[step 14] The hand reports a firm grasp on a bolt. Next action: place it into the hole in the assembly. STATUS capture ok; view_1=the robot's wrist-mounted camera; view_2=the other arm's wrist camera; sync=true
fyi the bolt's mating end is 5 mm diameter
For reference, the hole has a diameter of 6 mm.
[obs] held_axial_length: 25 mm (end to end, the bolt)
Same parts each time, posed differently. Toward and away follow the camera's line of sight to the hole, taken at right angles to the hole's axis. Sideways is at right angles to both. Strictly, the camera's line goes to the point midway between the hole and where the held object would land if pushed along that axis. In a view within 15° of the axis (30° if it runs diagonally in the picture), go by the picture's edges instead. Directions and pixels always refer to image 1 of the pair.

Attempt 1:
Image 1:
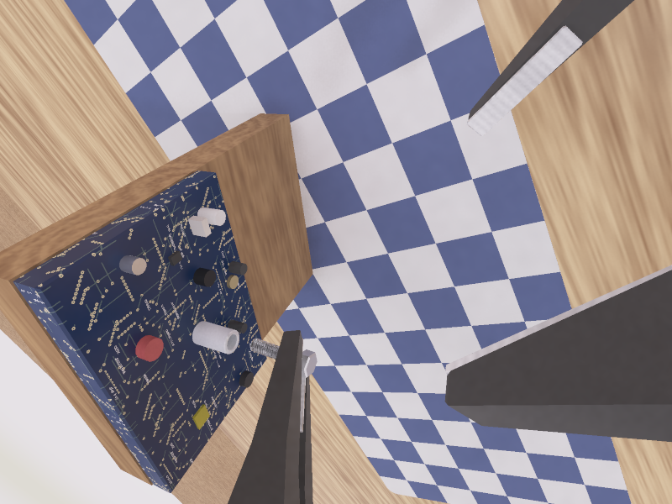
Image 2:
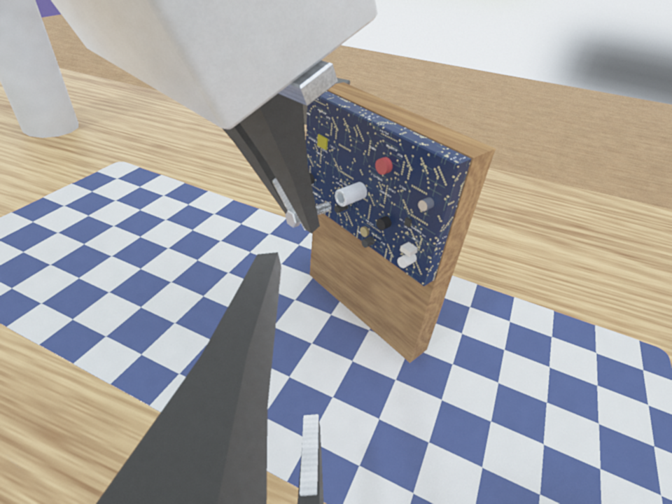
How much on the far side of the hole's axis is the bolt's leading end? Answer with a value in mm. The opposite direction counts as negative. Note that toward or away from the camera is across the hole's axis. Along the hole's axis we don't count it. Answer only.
-1.9
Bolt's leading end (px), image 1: [253, 344]
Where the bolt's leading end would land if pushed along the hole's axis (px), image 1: [231, 337]

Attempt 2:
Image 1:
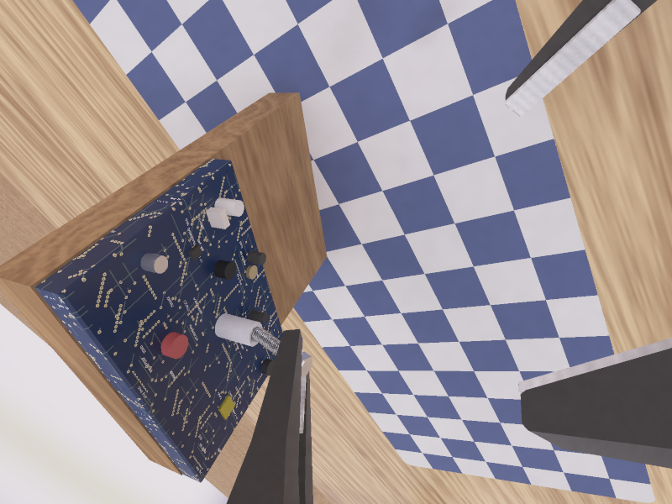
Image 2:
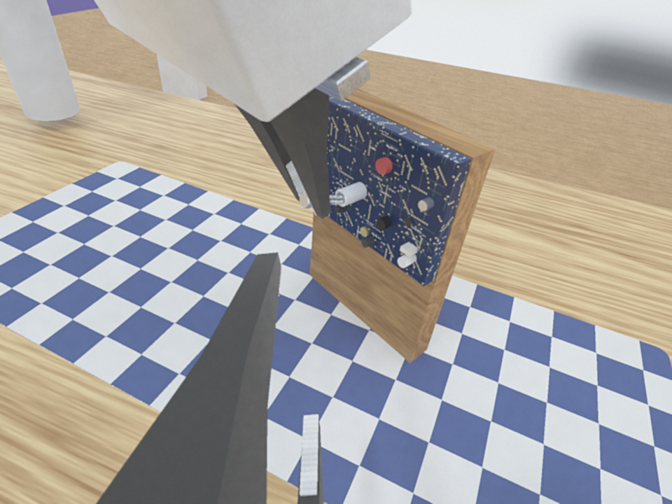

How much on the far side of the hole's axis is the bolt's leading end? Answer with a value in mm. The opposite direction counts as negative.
-1.3
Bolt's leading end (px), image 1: [257, 332]
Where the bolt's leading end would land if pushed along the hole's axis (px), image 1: [255, 332]

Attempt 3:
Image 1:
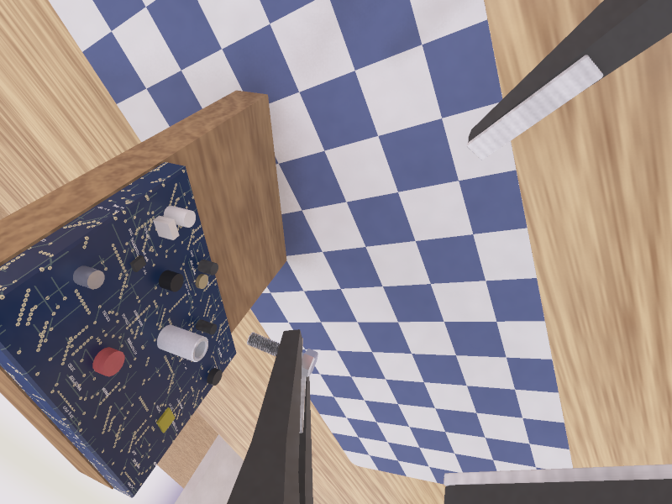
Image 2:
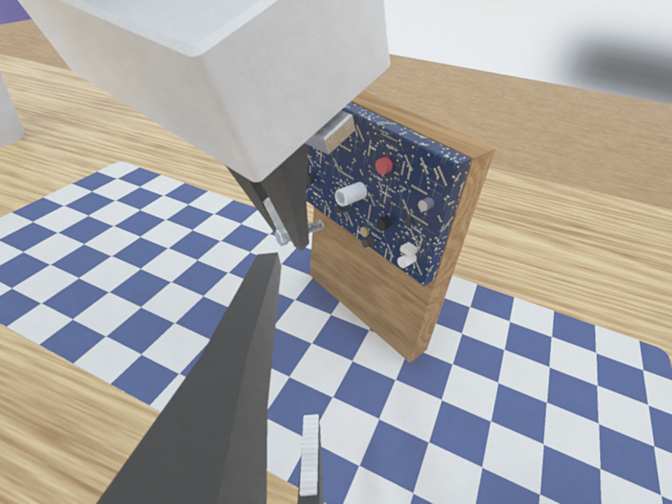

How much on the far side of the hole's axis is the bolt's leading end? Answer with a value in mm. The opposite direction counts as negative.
0.6
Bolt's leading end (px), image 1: [250, 338]
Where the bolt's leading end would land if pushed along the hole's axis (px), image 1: [212, 325]
